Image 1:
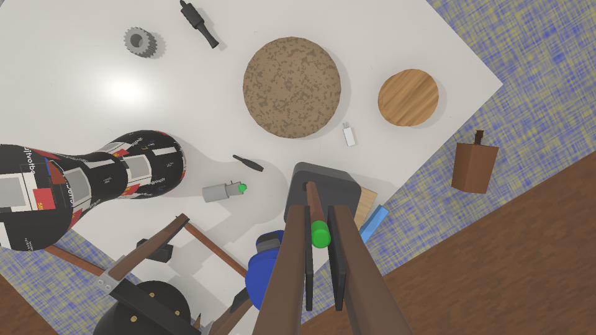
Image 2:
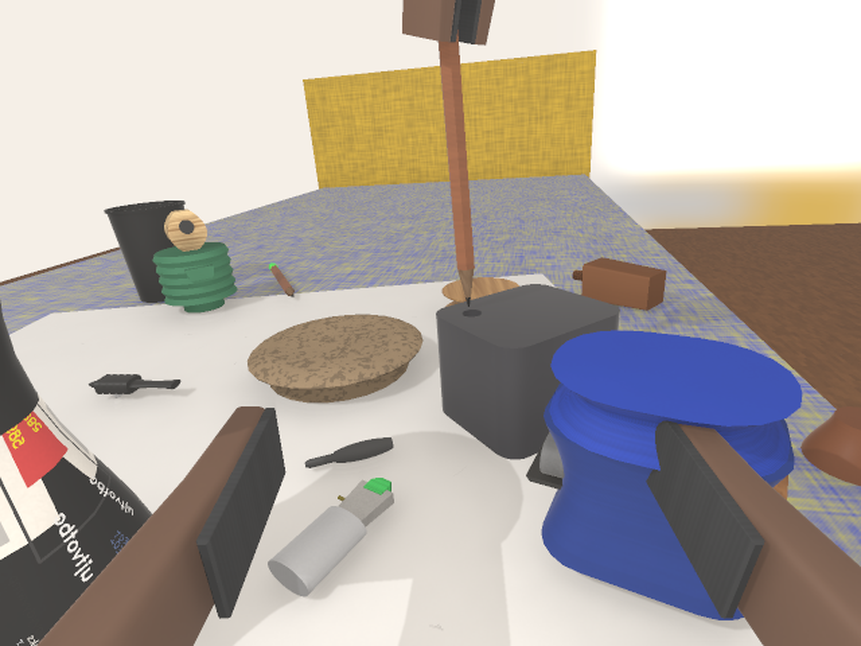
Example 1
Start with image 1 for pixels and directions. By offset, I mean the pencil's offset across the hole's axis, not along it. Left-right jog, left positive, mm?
4 mm
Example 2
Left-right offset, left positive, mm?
-4 mm
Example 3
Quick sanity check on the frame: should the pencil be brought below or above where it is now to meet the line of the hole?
Below
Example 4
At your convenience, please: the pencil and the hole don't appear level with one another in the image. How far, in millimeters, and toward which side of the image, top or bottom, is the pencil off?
Toward the top, 5 mm
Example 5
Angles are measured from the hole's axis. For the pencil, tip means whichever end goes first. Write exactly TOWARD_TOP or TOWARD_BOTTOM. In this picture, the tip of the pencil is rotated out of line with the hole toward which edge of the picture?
TOWARD_BOTTOM
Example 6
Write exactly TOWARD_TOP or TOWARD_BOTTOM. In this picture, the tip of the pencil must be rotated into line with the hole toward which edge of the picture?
TOWARD_TOP
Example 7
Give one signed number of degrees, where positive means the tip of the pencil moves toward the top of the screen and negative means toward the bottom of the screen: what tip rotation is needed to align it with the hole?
2
